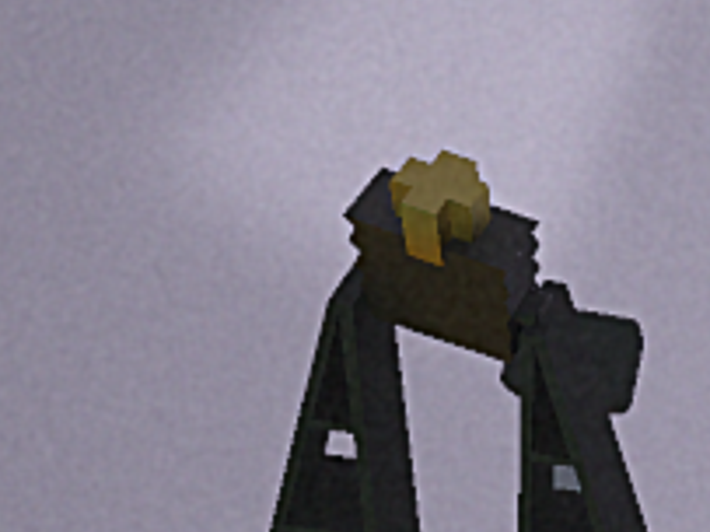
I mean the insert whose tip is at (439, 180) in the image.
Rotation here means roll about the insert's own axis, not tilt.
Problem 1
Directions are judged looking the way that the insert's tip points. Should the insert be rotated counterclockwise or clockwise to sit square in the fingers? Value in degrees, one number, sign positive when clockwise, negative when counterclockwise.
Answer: +10

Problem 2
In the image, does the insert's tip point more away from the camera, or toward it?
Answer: Toward

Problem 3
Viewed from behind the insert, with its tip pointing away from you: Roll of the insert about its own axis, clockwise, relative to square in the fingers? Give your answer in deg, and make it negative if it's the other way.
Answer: -10

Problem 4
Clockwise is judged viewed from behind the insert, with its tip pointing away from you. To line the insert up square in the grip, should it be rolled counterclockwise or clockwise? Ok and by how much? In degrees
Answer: 10° clockwise

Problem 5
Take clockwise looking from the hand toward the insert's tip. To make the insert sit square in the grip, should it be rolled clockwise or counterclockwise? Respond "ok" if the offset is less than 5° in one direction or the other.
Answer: Clockwise
